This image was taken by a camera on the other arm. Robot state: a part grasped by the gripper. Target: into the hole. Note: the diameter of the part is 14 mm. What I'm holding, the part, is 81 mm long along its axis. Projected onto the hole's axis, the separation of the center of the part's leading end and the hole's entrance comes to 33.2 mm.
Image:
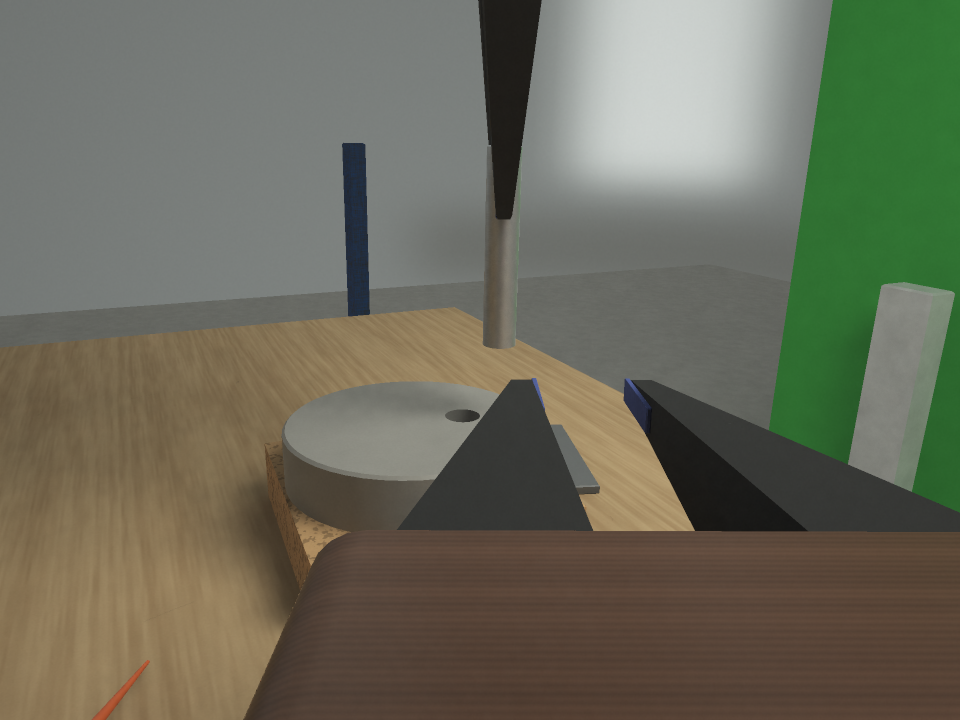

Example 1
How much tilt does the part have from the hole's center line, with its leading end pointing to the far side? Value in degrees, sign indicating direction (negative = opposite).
0

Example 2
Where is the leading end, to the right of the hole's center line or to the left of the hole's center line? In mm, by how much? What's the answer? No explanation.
15.2 mm right

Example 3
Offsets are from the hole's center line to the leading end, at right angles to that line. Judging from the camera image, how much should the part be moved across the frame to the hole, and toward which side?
15.2 mm toward the left

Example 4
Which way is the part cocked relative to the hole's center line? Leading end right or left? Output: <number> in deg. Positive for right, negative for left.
0

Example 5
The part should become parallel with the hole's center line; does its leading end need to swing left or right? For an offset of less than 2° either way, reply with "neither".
neither

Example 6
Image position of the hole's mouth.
(462, 415)

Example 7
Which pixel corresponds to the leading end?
(499, 344)

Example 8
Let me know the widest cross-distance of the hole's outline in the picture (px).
35

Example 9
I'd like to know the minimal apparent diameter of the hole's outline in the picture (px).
13

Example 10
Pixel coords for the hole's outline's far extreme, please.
(463, 409)

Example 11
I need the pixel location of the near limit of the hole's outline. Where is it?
(461, 422)

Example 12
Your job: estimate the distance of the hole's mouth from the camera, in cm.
31.7 cm

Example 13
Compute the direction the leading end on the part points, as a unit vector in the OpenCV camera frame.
[-0.02, 0.96, 0.29]

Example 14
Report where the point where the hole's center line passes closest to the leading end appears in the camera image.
(463, 343)

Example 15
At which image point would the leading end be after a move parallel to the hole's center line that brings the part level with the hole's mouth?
(496, 416)
